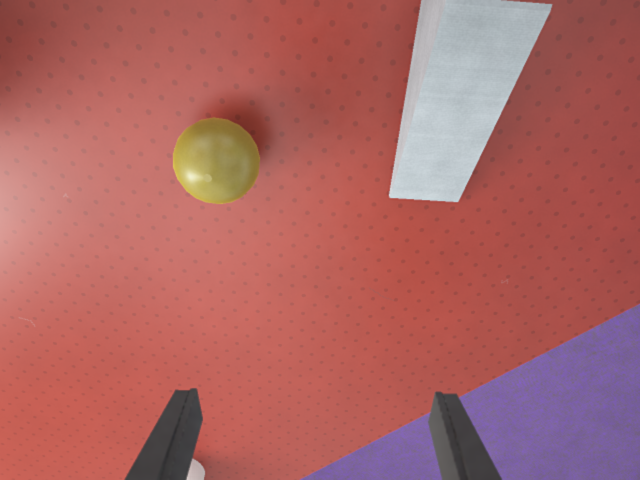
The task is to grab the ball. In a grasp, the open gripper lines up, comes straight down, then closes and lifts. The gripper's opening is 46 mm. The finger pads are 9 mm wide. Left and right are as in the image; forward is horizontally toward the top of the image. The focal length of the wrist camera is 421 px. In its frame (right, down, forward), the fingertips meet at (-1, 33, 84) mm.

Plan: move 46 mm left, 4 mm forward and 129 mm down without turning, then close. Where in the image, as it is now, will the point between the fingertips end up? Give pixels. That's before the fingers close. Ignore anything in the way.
(219, 159)

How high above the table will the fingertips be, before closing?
17 mm

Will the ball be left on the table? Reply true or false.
false
